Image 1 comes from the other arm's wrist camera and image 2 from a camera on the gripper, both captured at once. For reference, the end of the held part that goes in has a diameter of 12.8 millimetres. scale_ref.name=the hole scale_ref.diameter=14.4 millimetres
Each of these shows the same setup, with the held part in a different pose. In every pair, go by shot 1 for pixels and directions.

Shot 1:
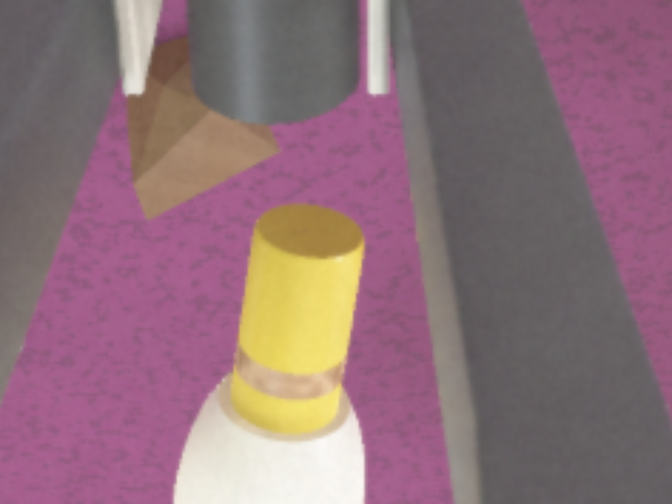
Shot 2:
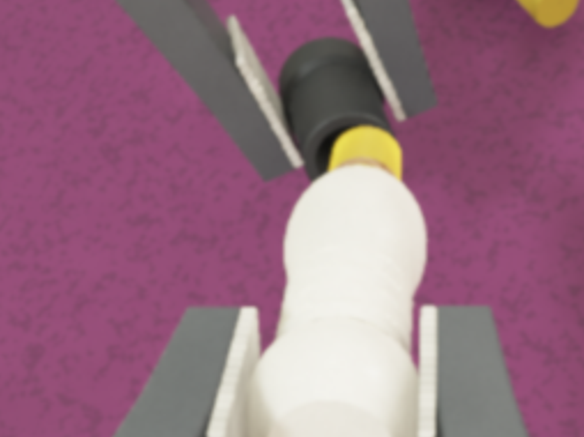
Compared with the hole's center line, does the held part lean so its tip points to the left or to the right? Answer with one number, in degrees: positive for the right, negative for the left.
+10

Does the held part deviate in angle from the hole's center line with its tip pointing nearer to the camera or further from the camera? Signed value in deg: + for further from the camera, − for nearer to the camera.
+9
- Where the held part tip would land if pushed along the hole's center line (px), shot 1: (307, 114)

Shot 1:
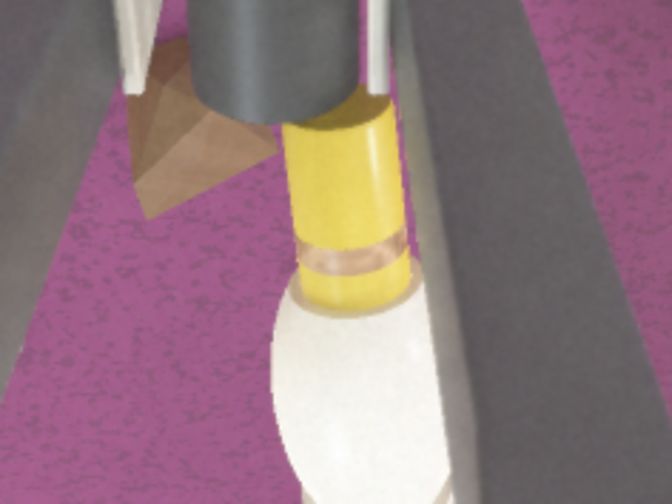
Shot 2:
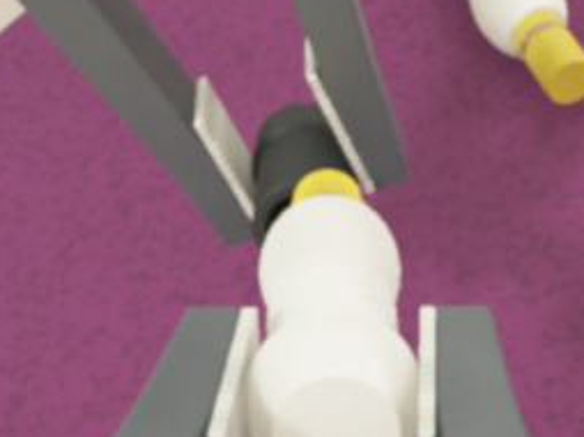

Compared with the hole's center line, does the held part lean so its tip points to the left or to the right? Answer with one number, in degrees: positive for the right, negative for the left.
-5

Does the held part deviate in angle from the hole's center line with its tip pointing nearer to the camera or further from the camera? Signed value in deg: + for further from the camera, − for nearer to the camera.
+9
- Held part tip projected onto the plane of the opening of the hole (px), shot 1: (336, 96)

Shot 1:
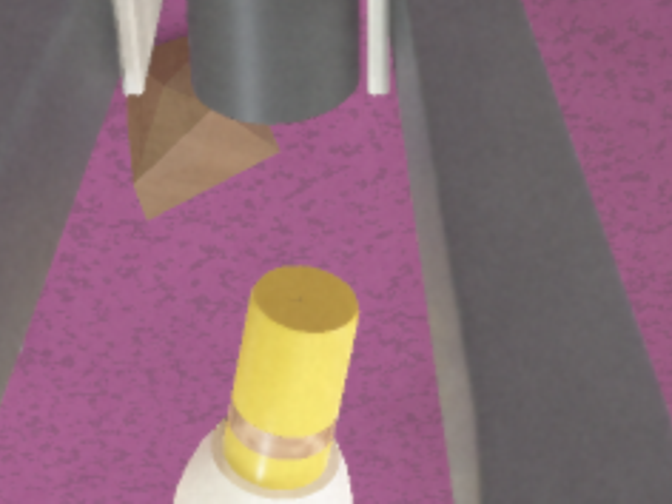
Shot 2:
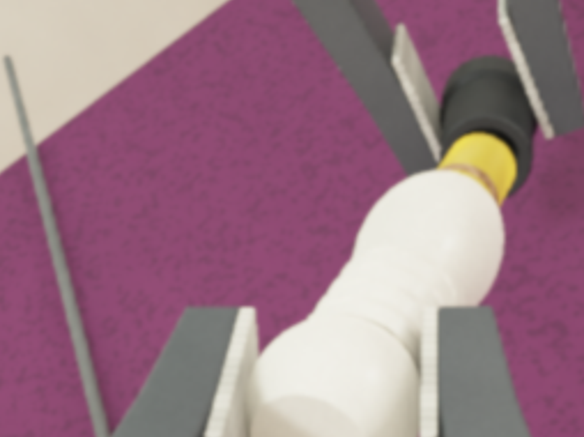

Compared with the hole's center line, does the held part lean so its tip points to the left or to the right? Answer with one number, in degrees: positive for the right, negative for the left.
+11

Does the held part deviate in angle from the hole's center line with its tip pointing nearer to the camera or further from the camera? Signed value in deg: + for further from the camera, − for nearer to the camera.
+4
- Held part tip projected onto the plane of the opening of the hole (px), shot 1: (300, 121)

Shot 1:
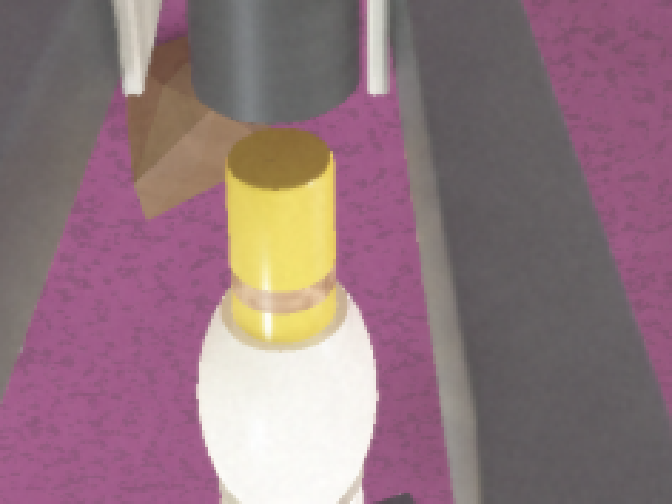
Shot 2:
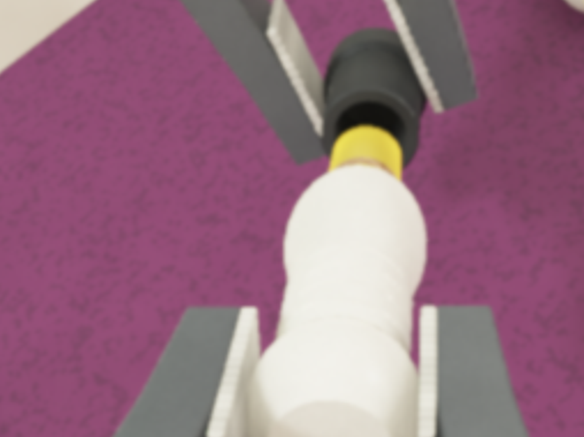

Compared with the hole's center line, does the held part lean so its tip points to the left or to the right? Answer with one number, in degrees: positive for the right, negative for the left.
0

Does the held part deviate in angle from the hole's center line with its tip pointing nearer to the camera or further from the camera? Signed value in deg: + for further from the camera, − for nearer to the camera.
0
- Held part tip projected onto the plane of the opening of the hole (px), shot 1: (276, 77)

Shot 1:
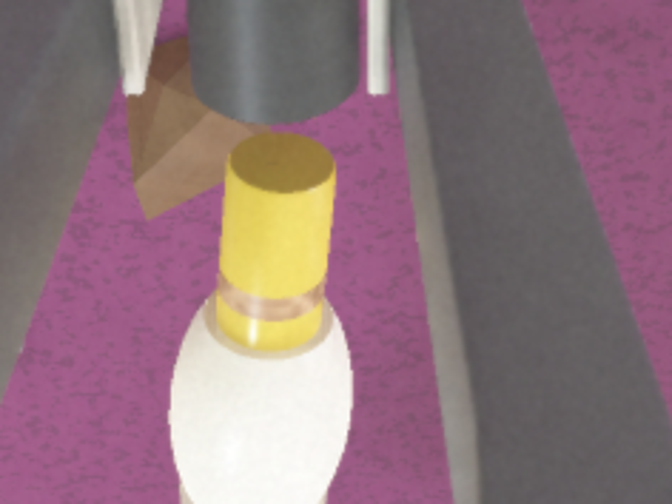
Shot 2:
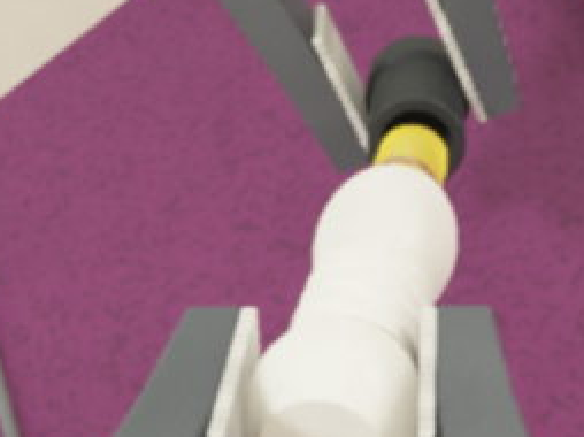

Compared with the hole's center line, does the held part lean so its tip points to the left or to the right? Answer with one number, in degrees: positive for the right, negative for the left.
+6

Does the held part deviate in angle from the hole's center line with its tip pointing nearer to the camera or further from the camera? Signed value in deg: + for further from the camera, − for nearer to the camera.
+1
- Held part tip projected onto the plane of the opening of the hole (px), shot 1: (279, 86)
